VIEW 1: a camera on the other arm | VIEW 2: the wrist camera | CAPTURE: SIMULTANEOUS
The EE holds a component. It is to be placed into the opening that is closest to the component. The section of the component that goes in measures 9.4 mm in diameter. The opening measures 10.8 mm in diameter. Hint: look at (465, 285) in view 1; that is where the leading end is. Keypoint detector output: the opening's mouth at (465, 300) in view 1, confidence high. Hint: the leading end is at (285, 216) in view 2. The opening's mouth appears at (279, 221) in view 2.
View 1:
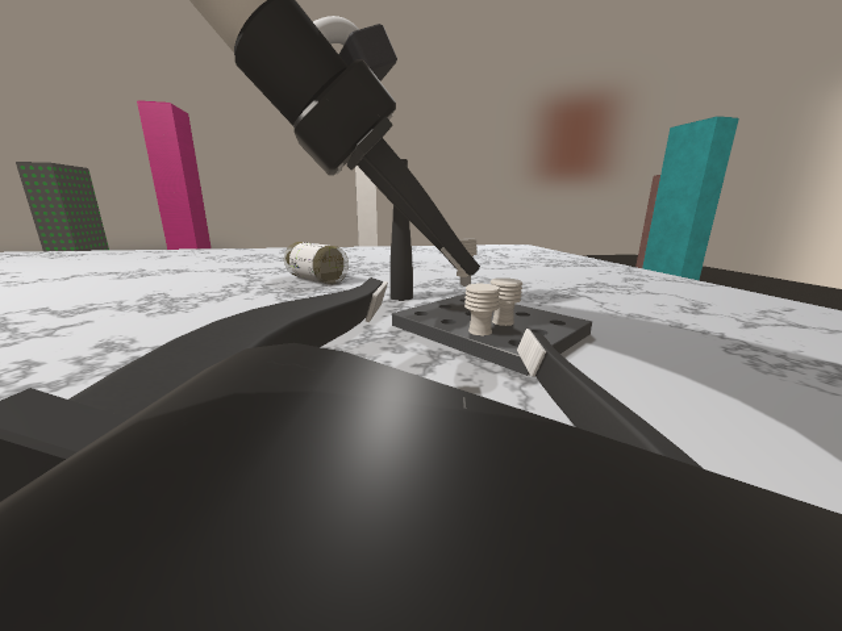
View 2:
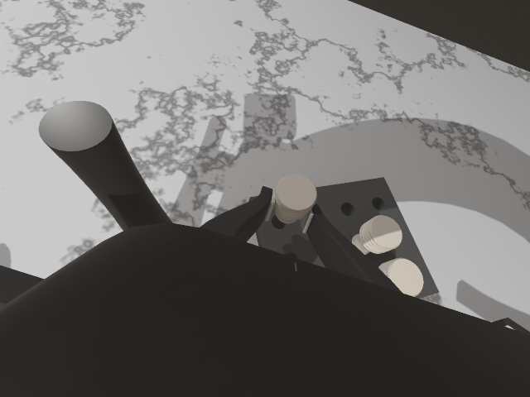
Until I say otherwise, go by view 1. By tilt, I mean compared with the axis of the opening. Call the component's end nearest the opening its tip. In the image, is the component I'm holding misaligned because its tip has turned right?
Yes
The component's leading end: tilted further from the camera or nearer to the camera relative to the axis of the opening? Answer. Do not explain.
nearer
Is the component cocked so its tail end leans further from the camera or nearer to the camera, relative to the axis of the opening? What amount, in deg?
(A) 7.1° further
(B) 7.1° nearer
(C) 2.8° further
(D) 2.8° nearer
C
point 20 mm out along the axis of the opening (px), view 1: (467, 277)
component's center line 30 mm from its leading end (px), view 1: (464, 248)
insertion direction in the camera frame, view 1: [-0.01, 0.96, 0.29]
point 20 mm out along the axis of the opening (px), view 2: (286, 210)
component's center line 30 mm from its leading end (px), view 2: (294, 197)
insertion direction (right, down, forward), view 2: [-0.17, 0.42, 0.89]
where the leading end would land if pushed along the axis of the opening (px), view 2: (280, 223)
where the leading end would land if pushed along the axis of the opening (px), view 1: (464, 300)
